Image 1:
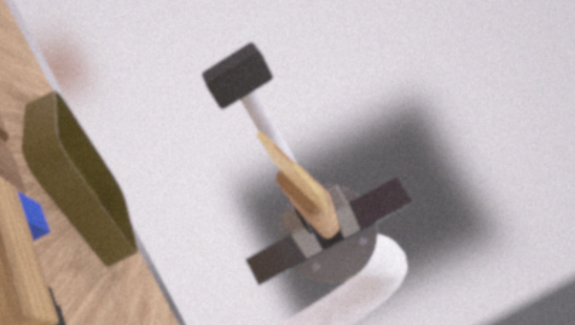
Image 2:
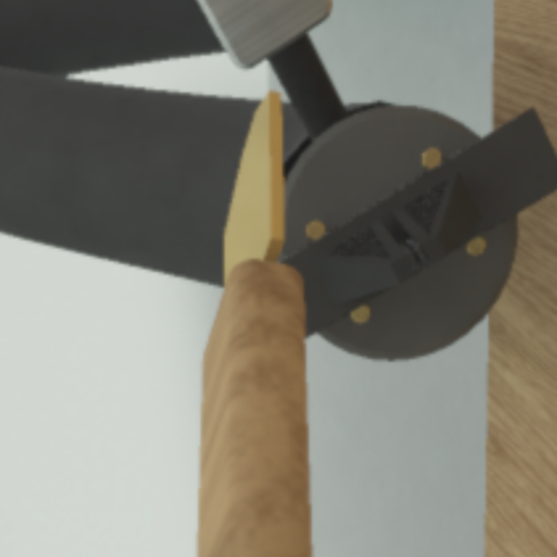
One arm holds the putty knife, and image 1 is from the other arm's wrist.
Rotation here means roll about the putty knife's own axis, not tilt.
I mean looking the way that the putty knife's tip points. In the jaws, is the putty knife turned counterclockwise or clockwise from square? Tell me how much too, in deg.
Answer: clockwise, 15.2°

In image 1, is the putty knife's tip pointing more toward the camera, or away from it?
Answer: toward

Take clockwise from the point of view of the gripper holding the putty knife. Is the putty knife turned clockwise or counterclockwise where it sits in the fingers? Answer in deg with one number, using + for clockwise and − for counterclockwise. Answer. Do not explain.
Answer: 15.2

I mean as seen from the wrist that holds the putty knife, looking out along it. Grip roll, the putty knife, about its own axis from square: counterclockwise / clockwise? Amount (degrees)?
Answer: clockwise, 15.2°
